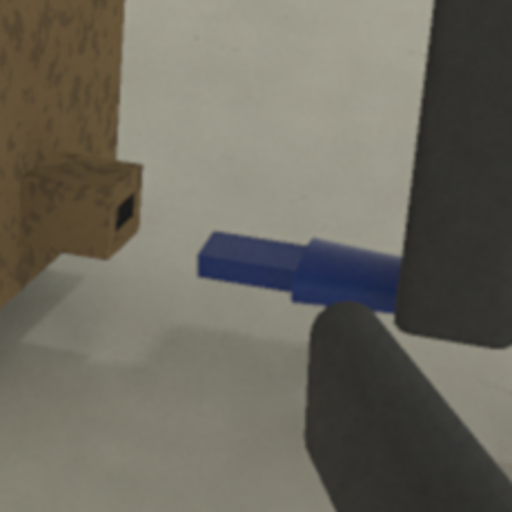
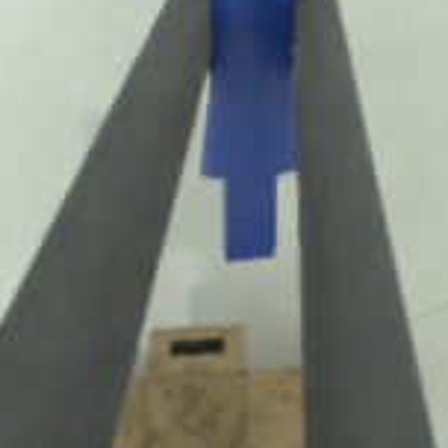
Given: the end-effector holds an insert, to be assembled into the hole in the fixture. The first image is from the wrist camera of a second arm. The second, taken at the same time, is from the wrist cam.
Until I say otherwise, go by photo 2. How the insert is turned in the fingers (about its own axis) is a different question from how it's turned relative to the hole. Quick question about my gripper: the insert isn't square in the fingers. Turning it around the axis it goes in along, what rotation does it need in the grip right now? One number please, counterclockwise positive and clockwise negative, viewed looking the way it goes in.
-12°

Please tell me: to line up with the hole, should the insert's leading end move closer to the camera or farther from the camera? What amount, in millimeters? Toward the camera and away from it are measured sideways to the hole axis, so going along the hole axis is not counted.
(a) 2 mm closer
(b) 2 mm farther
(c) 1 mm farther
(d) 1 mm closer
a

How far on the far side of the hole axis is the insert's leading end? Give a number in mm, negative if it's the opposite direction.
2

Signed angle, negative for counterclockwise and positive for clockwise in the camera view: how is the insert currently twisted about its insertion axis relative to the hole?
-7°

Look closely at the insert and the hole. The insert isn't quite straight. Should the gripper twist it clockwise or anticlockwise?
clockwise
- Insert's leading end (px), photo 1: (204, 253)
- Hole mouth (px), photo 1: (125, 211)
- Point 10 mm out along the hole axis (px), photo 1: (198, 223)
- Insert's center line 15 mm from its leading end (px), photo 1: (322, 272)
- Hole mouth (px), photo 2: (197, 347)
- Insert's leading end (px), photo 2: (248, 254)
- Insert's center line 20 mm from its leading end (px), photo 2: (251, 118)
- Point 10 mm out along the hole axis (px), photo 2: (197, 281)
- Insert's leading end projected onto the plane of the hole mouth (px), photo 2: (247, 338)
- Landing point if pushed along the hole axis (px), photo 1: (107, 237)
